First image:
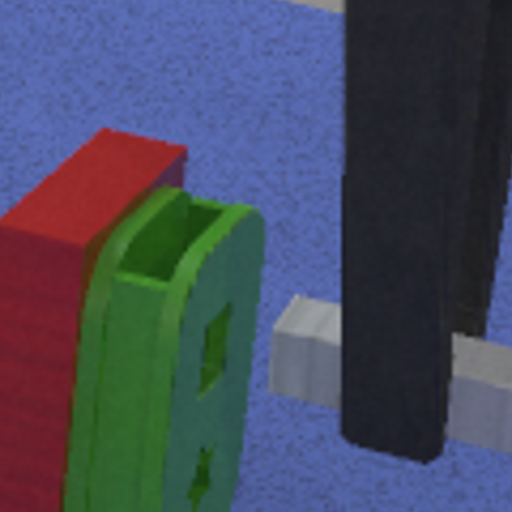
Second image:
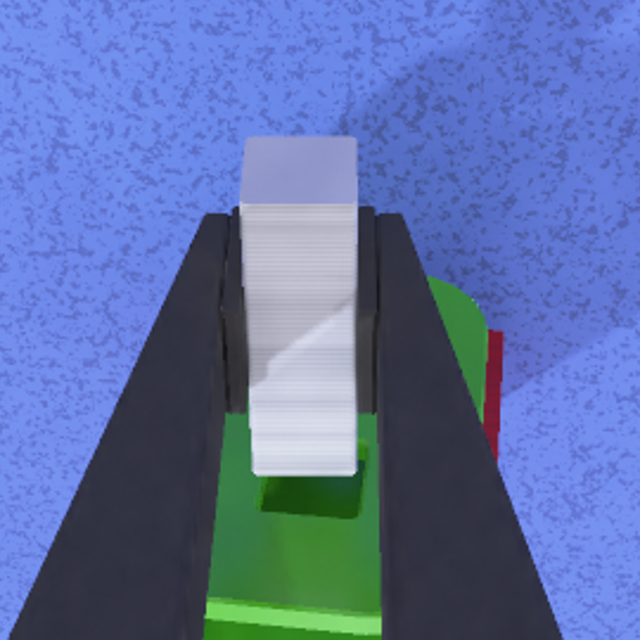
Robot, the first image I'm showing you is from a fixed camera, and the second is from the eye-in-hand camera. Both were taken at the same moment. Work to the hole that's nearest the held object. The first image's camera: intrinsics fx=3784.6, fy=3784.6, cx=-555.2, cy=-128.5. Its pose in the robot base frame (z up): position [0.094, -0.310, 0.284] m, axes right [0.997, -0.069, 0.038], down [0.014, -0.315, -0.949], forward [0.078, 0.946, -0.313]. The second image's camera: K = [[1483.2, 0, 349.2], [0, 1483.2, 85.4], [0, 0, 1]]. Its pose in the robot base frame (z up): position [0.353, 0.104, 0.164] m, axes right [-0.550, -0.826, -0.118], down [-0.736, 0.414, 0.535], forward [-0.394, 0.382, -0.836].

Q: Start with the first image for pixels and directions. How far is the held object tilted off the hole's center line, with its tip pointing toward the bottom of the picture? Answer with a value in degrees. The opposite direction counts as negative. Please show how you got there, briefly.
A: Tip at (282, 343)
30 mm back along its center line: (484, 394)
If it were straight, that would be at (484, 394)
The difference has a component of 0.0 px toward the bottom of the picture
At about 6.97 px/mm, that's 0.0 / 6.97 = 0.0 mm
Its rear end leans asin(0.0 / 30) = 0° that way
Answer: 0

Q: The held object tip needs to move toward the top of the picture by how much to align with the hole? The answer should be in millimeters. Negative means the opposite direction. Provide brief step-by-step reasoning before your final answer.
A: Tip at (282, 343), hole at (215, 350)
Gap along the axis ≈ 9.7 mm
Pushed straight in, it lands at (218, 327)
Its miss has a component of 23.0 px toward the top of the picture
Scale that way ≈ 6.74 px/mm
Offset = 23.0 / 6.74 = 3.4 mm
Answer: -3.4

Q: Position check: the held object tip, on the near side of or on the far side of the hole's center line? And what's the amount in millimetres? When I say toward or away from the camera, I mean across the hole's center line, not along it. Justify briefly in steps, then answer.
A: The first image: tip at (282, 343), hole at (215, 350)
The second image: tip at (305, 437), hole at (313, 473)
Let g be the gap along the axis, d the offset away from the first image's camera, and s the offset downward in the first image
s ≈ -3.4 mm
In the first image it looks 9.1 mm out along the axis: 0.97 g + 0.25 d = 9.1
In the second image it looks -0.8 mm across the axis (right is positive): -0.83 d + 0.56 s = -0.8
Solving: g = 9.7 mm, d = -1.3 mm
Answer: near side, 1.3 mm

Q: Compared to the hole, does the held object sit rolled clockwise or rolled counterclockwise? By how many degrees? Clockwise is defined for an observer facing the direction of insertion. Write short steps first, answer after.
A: Across its tip, its midline runs from (279, 376) to (284, 310)
Matched to the hole, that would run from (278, 378) to (286, 308)
So it's rolled about 7° counterclockwise
Answer: counterclockwise, 7 degrees
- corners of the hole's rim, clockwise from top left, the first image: (232, 300), (224, 371), (198, 400), (206, 328)
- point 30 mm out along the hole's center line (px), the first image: (414, 400)
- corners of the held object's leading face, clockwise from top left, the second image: (257, 400), (356, 400), (356, 475), (252, 475)
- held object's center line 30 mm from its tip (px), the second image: (301, 224)
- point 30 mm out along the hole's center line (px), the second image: (309, 276)
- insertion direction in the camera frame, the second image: [0.00, 0.84, 0.54]
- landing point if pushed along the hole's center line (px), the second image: (307, 497)
